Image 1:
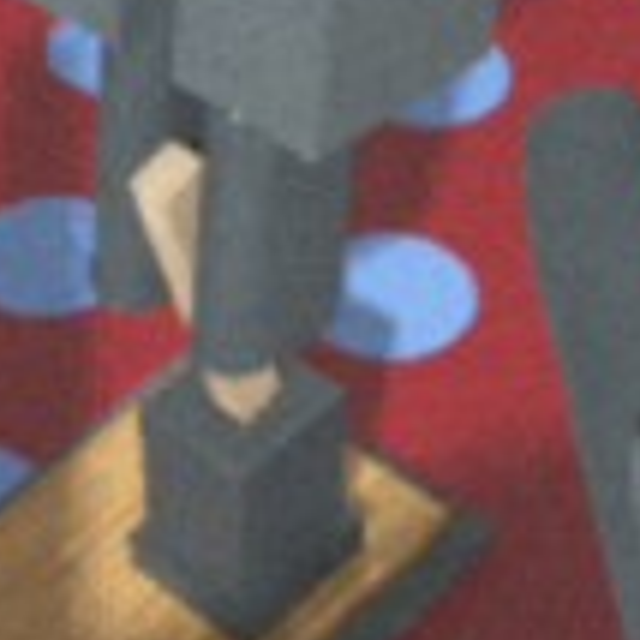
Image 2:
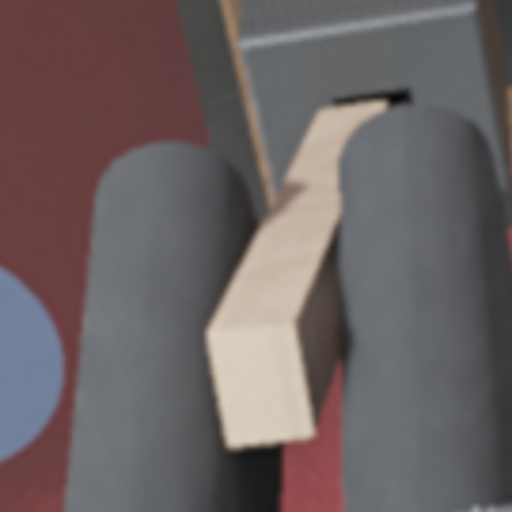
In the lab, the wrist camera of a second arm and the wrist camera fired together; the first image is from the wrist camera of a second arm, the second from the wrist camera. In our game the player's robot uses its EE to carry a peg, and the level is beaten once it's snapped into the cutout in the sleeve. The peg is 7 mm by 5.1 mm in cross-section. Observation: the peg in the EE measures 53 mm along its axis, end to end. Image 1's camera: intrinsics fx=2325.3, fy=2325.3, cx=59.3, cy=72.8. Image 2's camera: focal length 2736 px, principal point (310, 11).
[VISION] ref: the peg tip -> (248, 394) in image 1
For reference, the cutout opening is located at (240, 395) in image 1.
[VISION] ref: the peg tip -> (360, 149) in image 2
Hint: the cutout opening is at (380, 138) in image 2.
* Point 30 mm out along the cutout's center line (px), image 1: (233, 230)
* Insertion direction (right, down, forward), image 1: [0.08, 0.77, 0.63]
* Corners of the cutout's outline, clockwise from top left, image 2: (332, 100), (410, 88), (428, 176), (351, 188)
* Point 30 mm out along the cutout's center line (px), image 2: (378, 361)
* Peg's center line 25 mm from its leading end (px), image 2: (320, 243)
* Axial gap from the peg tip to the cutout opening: 1 mm
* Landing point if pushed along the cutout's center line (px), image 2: (360, 140)
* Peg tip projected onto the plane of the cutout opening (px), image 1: (248, 401)
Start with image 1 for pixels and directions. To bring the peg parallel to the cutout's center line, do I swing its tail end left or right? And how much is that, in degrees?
9 degrees right
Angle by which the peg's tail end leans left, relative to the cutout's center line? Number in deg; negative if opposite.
9
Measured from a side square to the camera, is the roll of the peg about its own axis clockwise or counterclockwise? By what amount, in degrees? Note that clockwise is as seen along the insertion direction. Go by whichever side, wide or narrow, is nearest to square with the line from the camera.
Can't tell exactly from this view: probably between 12 degrees counterclockwise and 48 degrees counterclockwise. I'd look again from closer, or from another side.
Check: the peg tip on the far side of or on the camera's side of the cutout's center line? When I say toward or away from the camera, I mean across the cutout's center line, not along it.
Camera's side
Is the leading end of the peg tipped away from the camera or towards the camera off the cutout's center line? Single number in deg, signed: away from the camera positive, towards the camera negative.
14
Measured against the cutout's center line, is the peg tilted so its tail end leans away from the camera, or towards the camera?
Towards
